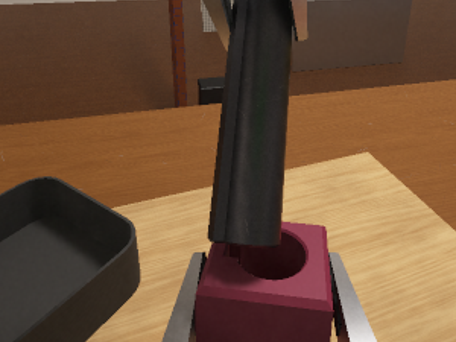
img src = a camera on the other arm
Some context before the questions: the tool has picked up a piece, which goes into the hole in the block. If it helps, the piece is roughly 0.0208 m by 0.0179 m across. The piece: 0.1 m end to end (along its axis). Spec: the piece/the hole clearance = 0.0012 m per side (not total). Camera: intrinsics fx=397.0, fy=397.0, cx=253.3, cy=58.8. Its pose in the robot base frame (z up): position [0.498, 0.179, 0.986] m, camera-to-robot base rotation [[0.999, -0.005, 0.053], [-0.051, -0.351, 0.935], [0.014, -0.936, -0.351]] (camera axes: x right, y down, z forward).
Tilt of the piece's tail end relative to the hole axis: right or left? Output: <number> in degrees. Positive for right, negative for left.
2

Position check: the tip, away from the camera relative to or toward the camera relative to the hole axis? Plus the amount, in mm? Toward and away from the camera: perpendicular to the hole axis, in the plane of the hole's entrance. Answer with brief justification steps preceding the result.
Tip at (248, 243), hole at (271, 250)
Gap along the axis ≈ 4.6 mm
Pushed straight in, it lands at (248, 257)
Its miss has a component of 7.4 px toward the camera
Scale that way ≈ 2.5 px/mm
Offset = 7.4 / 2.5 = 3.0 mm
Answer: 3.0 mm toward

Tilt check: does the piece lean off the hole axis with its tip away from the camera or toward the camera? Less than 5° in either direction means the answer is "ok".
Toward

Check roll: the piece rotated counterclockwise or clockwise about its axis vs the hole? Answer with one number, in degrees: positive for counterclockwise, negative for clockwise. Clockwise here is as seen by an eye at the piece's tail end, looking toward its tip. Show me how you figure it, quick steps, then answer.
Across its tip, its midline runs from (217, 242) to (278, 244)
Matched to the hole, that would run from (215, 239) to (282, 246)
So it's rolled about 31° counterclockwise
Answer: 31

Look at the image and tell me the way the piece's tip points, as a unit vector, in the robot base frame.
[-0.10, -0.62, -0.78]

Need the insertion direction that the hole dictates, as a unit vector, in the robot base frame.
[-0.02, -0.10, -0.99]

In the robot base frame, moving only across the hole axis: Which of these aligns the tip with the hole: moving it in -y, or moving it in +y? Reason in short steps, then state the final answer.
Move right ≈ 6.6 mm, along [1.00, -0.10, -0.01]
Move away from the camera ≈ 3.0 mm, along [0.10, 0.99, -0.11]
y: 6.6 × -0.1 + 3.0 × 0.99 = 2.3 mm
Answer: +y

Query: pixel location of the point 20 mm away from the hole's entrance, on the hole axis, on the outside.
(274, 190)

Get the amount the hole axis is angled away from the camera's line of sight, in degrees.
50

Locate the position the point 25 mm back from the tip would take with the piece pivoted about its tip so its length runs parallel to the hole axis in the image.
(251, 163)
